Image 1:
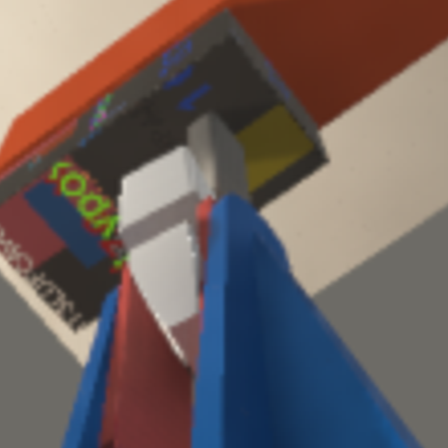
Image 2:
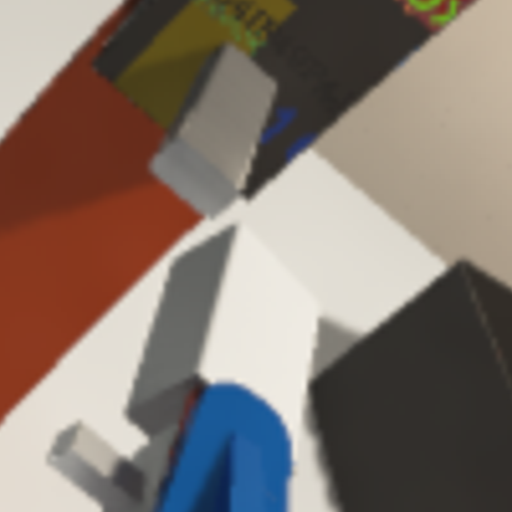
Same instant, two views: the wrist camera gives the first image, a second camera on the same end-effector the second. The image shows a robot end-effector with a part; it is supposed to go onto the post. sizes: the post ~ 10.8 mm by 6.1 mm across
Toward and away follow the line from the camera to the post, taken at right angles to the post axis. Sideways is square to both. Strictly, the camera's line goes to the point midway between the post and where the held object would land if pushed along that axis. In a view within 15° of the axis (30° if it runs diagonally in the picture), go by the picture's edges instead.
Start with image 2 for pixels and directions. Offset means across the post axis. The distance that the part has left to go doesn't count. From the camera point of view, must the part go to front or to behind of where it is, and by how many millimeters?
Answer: To front, 4 mm

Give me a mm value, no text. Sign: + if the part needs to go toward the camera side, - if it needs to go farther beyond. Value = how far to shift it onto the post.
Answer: 4

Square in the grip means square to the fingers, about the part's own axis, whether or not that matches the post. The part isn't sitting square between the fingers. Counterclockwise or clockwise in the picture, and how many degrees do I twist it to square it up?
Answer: Counterclockwise, 15°

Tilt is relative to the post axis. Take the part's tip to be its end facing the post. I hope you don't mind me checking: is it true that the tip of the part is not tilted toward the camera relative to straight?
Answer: No

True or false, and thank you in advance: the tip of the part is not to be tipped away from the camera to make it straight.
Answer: False

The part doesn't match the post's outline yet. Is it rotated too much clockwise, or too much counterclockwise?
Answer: It's rotated too much clockwise.

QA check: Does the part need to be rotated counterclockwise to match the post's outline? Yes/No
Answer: Yes

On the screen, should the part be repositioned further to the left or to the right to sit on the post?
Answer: It should be repositioned further to the left.
